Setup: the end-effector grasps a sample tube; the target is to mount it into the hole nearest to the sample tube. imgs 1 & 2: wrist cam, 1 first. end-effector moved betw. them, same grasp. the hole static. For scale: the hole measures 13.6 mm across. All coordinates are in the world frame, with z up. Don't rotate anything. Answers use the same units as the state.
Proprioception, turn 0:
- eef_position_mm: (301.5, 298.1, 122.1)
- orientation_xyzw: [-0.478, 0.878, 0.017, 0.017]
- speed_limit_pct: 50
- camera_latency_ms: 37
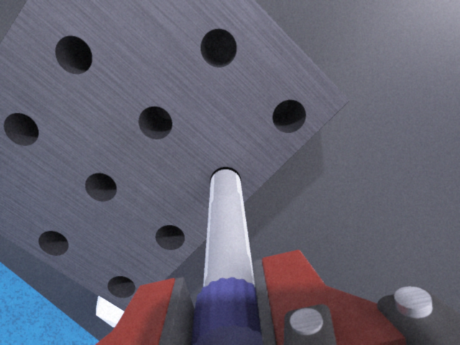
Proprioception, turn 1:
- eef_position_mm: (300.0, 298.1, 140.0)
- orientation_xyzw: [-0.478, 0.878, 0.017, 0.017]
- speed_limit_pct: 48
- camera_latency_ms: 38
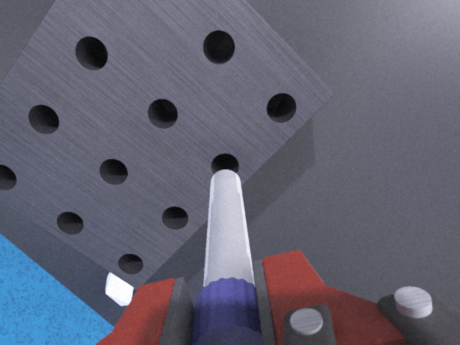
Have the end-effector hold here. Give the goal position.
(300.0, 298.1, 140.0)
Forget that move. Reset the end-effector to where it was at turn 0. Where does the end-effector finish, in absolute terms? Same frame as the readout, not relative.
(301.5, 298.1, 122.1)
